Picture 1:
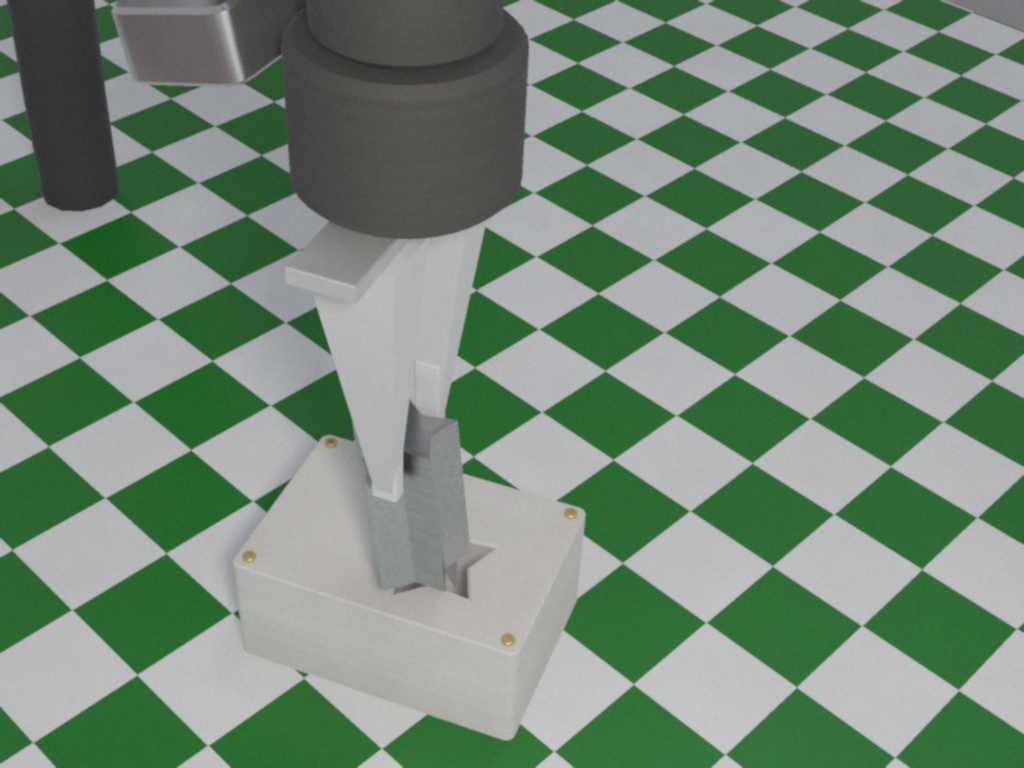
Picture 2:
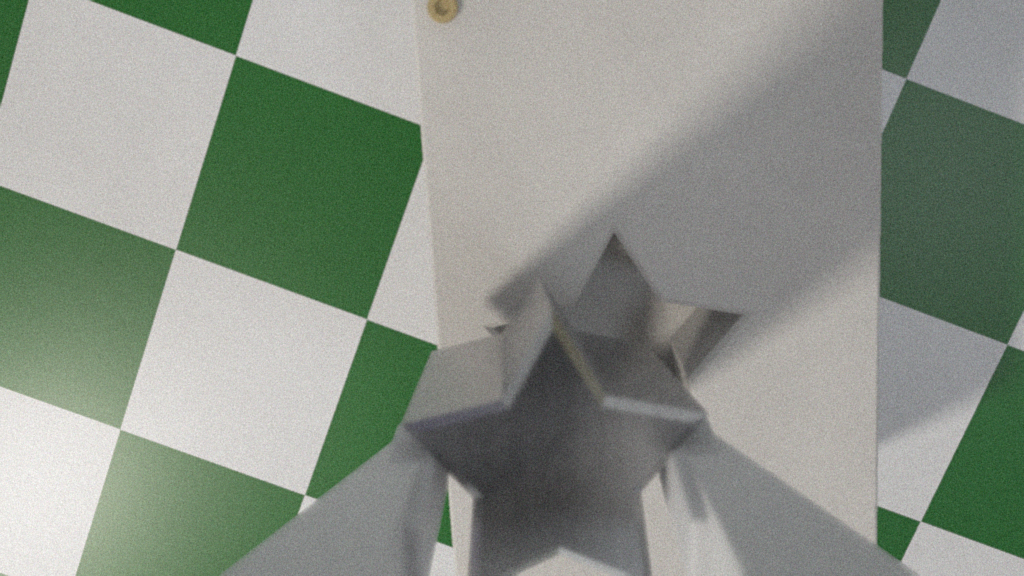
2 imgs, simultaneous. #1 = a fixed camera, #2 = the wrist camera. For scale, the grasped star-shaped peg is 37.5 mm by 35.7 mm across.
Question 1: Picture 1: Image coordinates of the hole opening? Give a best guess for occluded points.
(435, 556)

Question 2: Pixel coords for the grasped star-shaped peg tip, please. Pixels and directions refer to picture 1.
(419, 564)

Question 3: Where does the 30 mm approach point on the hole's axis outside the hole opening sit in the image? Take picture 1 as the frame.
(435, 501)

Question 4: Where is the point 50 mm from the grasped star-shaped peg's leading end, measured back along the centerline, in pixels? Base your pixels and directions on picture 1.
(406, 459)

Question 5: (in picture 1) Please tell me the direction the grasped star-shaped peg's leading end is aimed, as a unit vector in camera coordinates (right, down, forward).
[0.06, 0.81, 0.58]

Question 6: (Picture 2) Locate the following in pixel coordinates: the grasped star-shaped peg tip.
(539, 380)

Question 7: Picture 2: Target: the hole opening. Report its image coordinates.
(619, 361)

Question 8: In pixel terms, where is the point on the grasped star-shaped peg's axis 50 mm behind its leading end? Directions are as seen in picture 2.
(551, 444)

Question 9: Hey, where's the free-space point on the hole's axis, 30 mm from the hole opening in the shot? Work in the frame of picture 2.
(632, 412)

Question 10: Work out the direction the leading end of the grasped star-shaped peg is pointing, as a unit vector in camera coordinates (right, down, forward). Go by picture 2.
[0.00, -0.10, 1.00]

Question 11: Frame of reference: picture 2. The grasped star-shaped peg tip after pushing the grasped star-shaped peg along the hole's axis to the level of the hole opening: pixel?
(539, 364)

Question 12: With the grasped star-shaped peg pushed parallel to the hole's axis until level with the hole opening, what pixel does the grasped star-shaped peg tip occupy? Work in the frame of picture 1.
(419, 583)

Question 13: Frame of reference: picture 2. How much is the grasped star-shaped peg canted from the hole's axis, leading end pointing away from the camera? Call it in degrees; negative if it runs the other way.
6.7

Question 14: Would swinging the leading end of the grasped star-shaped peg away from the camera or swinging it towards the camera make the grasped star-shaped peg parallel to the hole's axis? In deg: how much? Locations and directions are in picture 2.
towards, 6.7 deg

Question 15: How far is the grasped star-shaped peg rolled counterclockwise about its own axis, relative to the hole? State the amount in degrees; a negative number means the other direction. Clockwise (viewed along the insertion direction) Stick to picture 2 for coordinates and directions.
-1.4

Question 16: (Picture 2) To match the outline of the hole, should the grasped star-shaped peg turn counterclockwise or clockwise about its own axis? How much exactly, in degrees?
counterclockwise, 1.4 deg

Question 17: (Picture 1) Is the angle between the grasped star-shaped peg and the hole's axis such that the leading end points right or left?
right

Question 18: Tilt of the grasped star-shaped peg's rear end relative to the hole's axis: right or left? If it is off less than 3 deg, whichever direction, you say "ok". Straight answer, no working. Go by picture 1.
left

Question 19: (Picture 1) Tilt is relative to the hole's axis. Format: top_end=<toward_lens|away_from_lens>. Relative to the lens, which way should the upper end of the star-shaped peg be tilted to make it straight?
top_end=toward_lens

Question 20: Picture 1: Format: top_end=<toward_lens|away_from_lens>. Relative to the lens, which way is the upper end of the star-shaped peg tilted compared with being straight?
top_end=away_from_lens
